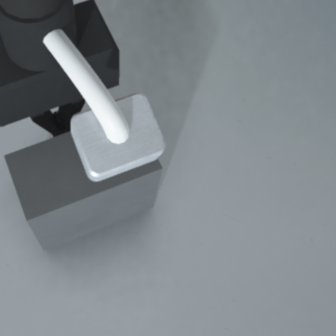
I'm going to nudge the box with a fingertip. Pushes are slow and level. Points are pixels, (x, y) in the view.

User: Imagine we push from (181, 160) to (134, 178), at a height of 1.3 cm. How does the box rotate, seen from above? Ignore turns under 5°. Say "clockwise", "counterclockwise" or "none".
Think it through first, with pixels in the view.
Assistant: In the view, it goes mostly left.
The center of mass is at (85, 183). Projected to the push's height, it's at (87, 197).
The push's line passes through the center of mass.
Pushing left, through the center of mass, slides it with almost no turn.
Answer: none
